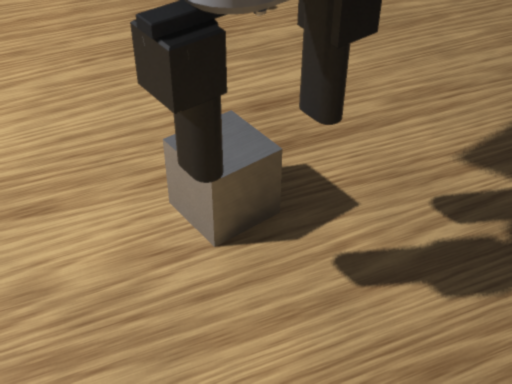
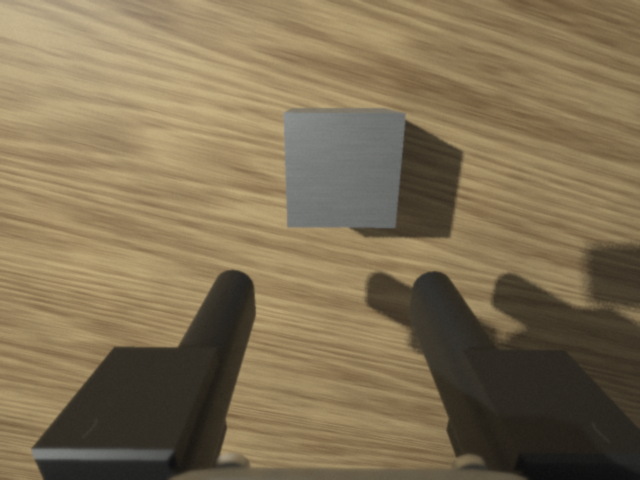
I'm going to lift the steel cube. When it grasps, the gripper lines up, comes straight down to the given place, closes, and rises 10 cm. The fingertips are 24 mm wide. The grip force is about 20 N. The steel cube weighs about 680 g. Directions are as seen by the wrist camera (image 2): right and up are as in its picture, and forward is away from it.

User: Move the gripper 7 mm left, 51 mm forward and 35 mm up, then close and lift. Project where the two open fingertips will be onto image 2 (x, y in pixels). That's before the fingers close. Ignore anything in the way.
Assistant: (260, 211) and (370, 212)

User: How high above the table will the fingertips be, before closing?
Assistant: 12 mm

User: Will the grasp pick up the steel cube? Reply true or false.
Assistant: false
